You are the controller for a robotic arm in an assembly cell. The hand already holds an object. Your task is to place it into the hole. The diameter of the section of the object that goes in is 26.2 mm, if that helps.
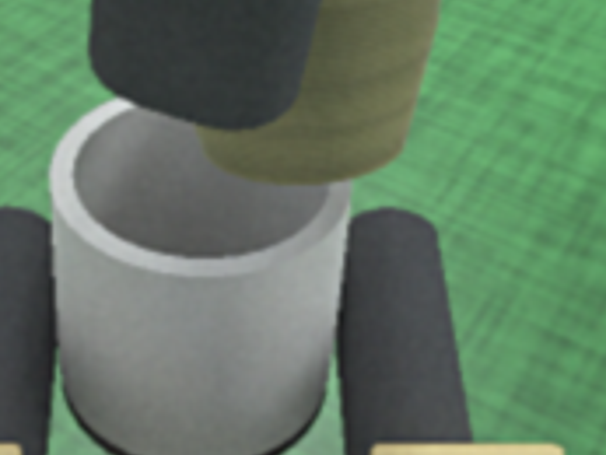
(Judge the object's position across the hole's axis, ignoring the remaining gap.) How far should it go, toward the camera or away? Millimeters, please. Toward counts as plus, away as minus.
-2.3 mm

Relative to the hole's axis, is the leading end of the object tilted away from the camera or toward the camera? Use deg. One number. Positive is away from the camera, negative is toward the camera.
-12

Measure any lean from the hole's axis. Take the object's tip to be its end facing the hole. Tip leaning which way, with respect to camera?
Toward the camera.

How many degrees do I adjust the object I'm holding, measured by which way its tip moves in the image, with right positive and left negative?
-6°

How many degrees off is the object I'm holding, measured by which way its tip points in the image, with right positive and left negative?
6°

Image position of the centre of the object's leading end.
[302, 138]

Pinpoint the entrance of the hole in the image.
[201, 169]

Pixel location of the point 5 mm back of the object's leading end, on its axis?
[300, 91]

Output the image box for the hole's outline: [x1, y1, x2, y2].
[72, 95, 328, 259]

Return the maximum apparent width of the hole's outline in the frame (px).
257 px

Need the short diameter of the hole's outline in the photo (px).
163 px

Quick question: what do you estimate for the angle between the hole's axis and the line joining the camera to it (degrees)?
51 degrees

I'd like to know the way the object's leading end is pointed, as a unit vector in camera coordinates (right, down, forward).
[0.06, 0.95, 0.32]

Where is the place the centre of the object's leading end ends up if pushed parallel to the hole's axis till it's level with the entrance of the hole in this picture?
[297, 190]
